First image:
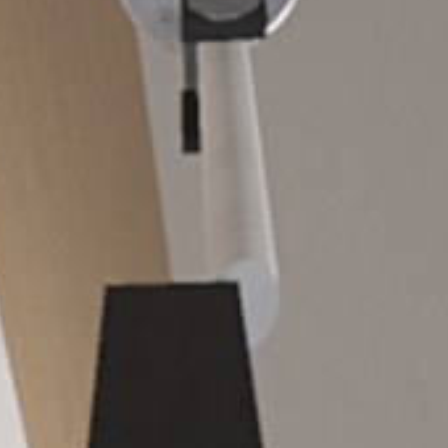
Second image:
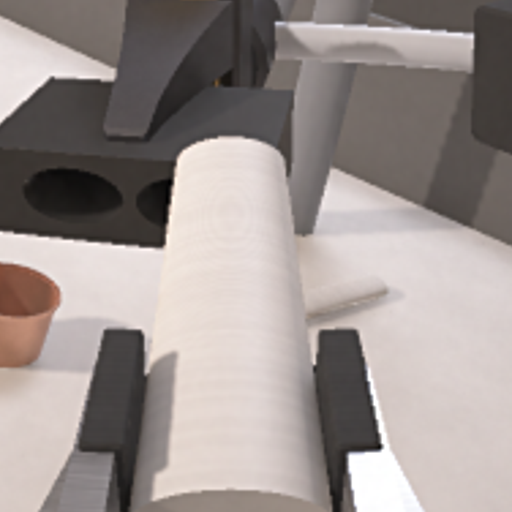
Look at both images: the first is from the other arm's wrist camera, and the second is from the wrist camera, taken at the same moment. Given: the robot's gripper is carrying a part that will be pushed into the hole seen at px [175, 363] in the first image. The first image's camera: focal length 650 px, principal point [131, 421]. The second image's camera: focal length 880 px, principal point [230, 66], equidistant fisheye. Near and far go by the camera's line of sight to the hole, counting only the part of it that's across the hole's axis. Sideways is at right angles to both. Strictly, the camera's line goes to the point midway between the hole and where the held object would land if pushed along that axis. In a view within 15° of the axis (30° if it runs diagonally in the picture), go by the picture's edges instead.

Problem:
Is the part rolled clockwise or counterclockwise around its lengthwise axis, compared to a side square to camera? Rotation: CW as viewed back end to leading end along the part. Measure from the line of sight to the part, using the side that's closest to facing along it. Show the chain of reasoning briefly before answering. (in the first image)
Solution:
Across its leading end, its midline runs from [208, 309] to [278, 308]
Square to the camera, that would run from [208, 313] to [278, 305]
So it's rolled about 8° counterclockwise
Answer: counterclockwise
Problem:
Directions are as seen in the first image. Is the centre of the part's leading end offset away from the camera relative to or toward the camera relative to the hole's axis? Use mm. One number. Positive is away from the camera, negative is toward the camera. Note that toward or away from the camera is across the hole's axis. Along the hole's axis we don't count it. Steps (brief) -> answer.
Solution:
The first image: leading end at [243, 309], hole at [175, 363]
The second image: leading end at [230, 164], hole at [189, 206]
Let g be the gap along the axis, d the offset away from the first image's camera, and s the offset to the right in the first image
s ≈ 14.0 mm
In the first image it looks 10.0 mm out along the axis: 0.65 g - 0.76 d + 0.06 s = 10.0
In the second image it looks 4.5 mm across the axis (right is positive): -0.95 d - 0.31 s = 4.5
Solving: g = 3.2 mm, d = -9.3 mm
Answer: -9.3
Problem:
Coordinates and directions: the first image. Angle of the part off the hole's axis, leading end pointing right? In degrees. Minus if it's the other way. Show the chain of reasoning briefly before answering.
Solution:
Leading end at [243, 309]
50 mm back along its center line: [230, 155]
If it were straight, that would be at [225, 188]
The difference has a component of 6.4 px right
At about 4.24 px/mm, that's 6.4 / 4.24 = 1.5 mm
Its back end leans asin(1.5 / 50) = 2° that way, so its leading end points left
Answer: -2
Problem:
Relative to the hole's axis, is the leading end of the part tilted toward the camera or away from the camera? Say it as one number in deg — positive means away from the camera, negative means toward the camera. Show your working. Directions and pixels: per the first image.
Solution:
Leading end at [243, 309]
50 mm back along its center line: [230, 155]
If it were straight, that would be at [225, 188]
The difference has a component of 33.1 px toward the camera
At about 4.04 px/mm, that's 33.1 / 4.04 = 8.2 mm
Its back end leans asin(8.2 / 50) = 9° that way, so its leading end points away from the camera
Answer: 9
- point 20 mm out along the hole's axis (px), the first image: [173, 304]
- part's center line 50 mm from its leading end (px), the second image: [230, 280]
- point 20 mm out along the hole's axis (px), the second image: [170, 248]
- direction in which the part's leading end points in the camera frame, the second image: [0.00, -0.30, 0.96]
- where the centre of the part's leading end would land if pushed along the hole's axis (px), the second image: [233, 159]
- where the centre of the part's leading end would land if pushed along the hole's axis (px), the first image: [244, 319]
